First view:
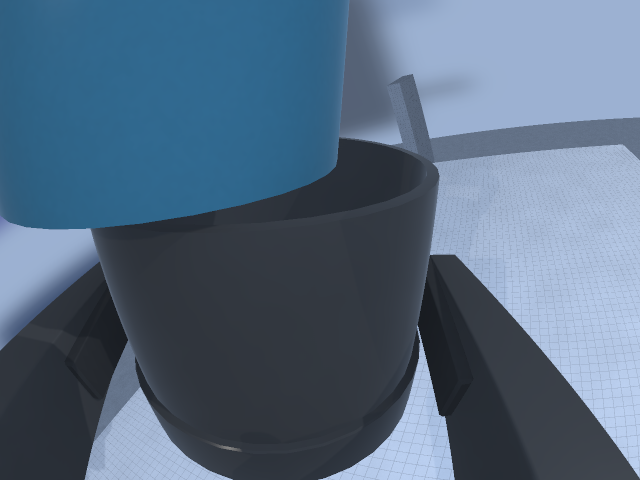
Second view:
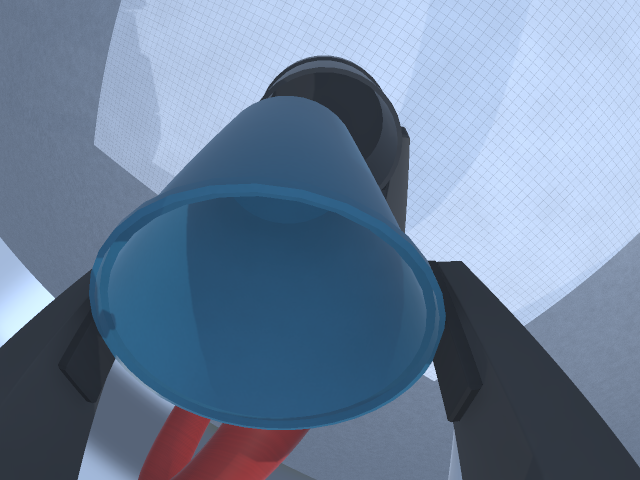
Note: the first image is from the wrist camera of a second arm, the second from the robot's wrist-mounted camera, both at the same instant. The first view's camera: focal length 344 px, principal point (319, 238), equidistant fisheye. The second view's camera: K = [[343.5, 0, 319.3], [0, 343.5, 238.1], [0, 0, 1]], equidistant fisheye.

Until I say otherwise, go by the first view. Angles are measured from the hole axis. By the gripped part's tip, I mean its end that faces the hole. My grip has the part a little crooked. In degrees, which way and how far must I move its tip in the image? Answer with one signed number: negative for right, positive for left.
-2°
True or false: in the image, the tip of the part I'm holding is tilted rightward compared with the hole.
False
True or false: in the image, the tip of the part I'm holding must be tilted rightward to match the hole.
True
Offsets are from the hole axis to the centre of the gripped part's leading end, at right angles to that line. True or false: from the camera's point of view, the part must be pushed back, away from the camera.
True
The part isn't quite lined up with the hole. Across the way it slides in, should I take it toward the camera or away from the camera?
away
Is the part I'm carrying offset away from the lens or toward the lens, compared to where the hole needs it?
It's offset toward the lens.
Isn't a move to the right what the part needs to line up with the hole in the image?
Yes
